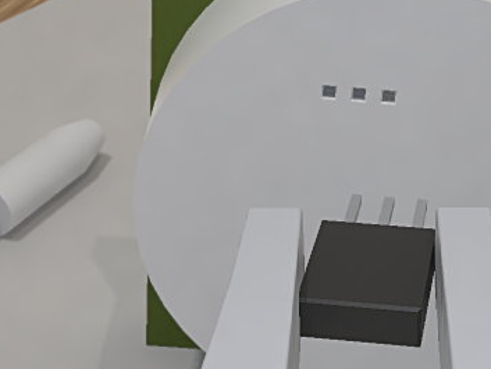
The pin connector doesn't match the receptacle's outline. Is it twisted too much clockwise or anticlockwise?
anticlockwise
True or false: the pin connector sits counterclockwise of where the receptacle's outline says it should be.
True.
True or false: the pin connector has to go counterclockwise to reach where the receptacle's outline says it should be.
False.
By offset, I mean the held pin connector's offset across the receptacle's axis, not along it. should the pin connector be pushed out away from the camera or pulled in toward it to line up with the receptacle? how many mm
pulled in toward the camera, 2.9 mm
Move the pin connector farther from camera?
No
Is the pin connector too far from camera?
Yes
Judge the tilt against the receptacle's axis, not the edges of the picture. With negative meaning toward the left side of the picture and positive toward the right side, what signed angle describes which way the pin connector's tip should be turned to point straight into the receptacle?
-8.5°
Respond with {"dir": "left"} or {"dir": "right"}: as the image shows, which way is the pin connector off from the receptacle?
{"dir": "right"}
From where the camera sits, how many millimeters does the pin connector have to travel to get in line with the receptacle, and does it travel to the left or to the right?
3.3 mm, to the left
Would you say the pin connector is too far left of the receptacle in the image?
No
